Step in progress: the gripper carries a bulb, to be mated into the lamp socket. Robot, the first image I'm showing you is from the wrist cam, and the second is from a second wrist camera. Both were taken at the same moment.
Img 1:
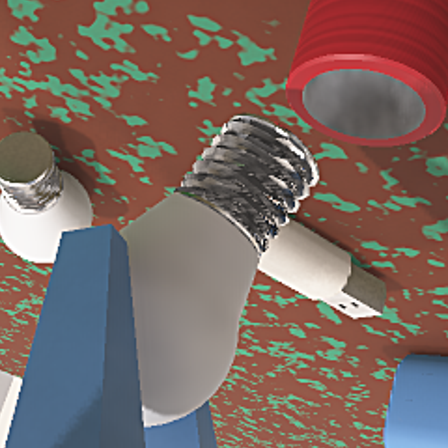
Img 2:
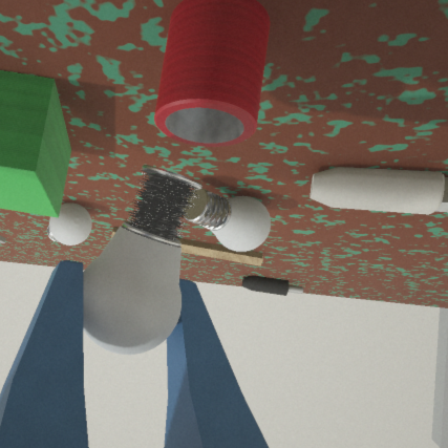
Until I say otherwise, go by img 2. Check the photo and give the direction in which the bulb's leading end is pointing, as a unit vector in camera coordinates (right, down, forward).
[0.32, -0.94, -0.14]
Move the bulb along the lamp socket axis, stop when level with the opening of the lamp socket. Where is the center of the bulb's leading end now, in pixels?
(178,140)
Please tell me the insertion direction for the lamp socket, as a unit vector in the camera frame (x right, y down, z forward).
[0.17, -0.97, 0.15]
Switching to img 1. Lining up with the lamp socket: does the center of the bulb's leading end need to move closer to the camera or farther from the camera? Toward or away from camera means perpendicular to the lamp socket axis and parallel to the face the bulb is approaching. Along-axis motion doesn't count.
closer
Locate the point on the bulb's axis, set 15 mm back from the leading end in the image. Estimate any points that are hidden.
(195,253)
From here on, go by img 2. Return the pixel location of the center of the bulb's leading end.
(172,174)
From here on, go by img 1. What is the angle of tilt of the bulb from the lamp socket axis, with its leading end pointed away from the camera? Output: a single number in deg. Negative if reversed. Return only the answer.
-2
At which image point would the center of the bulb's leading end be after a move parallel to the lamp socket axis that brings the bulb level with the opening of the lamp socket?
(289,98)
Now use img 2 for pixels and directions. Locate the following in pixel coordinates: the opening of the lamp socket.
(203,126)
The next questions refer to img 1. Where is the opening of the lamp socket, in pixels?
(362,105)
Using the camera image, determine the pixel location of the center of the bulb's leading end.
(274,147)
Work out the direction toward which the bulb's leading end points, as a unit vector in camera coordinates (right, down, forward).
[0.60, -0.77, 0.23]
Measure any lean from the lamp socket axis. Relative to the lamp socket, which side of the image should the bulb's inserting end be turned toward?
Left
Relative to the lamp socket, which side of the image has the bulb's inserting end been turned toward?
Right
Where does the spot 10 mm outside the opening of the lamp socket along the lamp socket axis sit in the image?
(341,185)
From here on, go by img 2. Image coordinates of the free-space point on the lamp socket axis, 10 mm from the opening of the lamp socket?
(195,183)
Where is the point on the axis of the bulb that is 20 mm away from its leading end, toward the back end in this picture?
(136,276)
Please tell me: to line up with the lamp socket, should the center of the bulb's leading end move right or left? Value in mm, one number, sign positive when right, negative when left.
4
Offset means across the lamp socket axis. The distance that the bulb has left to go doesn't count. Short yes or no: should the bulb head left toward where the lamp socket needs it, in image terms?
No
